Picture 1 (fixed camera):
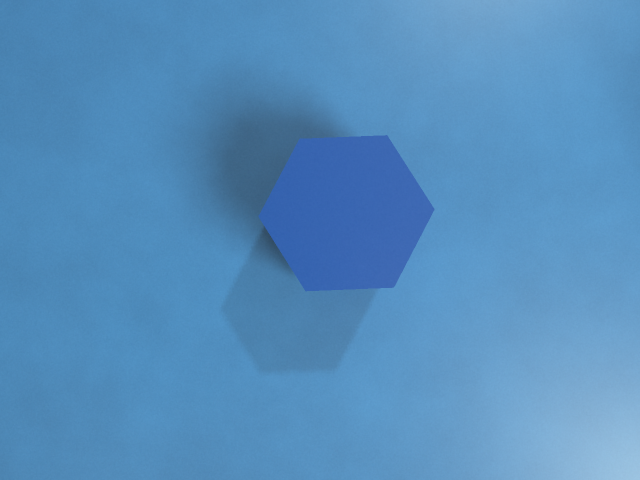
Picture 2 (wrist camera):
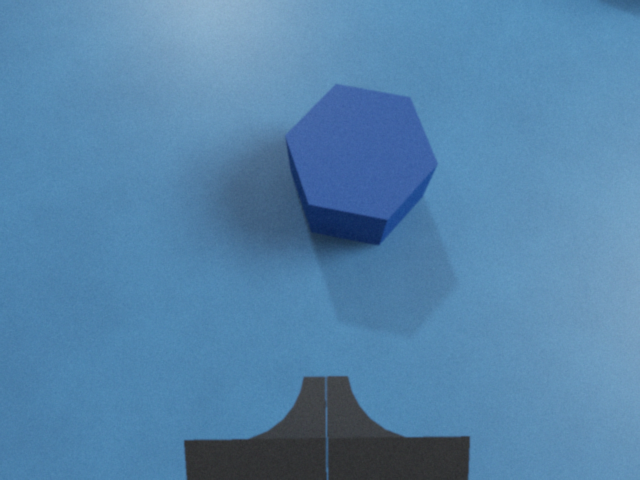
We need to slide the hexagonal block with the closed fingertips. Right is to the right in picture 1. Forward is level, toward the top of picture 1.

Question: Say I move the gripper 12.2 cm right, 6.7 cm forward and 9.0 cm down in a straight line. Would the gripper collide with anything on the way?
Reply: No
